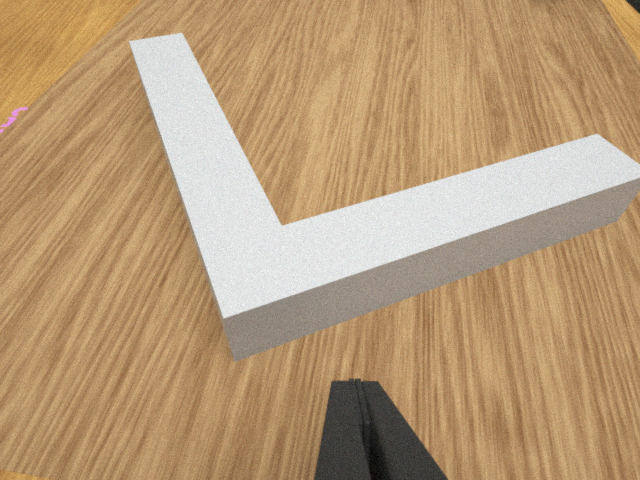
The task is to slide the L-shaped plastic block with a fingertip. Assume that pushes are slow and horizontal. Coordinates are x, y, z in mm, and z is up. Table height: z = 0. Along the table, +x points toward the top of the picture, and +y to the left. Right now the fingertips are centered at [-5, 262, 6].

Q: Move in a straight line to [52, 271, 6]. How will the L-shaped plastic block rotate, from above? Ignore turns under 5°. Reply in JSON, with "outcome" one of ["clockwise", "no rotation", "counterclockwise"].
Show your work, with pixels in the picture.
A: The push goes from [353, 398] to [320, 238].
In the picture, it goes mostly up.
The center of mass is at [310, 184]. Projected to the push's height, it's at [310, 195].
The push's line passes through the center of mass.
Pushing up, through the center of mass, slides it with almost no turn.
Answer: {"outcome": "no rotation"}

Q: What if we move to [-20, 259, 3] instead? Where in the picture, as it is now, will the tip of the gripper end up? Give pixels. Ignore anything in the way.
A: [366, 459]

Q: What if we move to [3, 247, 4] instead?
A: [404, 374]
